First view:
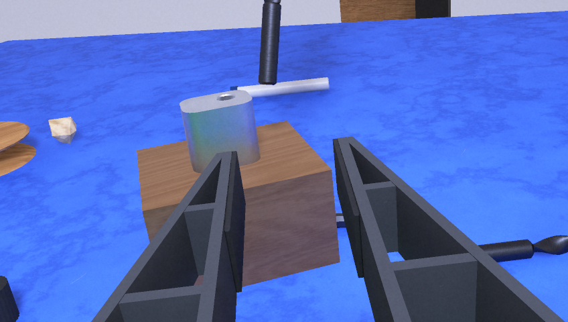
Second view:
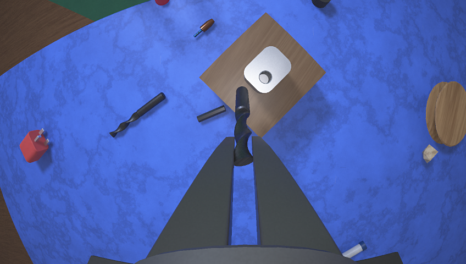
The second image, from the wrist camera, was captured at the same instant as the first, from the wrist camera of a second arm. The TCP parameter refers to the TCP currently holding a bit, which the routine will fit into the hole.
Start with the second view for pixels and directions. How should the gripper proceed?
Swing the bit's tail end 21° toward the top of the picture, pivoting on its leading end. Move the bit 21.2 mm right and 13.6 mm toward the top of the picture. Then push it straight in.

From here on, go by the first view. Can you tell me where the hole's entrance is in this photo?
(225, 97)

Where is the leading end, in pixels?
(267, 84)

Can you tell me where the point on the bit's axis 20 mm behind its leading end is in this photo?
(269, 49)

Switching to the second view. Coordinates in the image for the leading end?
(242, 91)

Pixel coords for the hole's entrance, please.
(265, 77)

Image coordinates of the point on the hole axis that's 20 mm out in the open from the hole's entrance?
(267, 74)

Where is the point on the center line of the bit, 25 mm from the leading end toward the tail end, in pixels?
(242, 102)

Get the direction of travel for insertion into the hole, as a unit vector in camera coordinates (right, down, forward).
[0.04, -0.14, 0.99]

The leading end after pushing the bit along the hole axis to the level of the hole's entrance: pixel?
(242, 91)

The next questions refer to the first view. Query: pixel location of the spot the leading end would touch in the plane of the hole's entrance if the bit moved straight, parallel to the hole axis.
(268, 92)

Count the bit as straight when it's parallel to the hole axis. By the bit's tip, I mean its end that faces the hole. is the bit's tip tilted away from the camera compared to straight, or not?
no

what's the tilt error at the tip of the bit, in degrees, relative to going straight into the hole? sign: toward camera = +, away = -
+18°
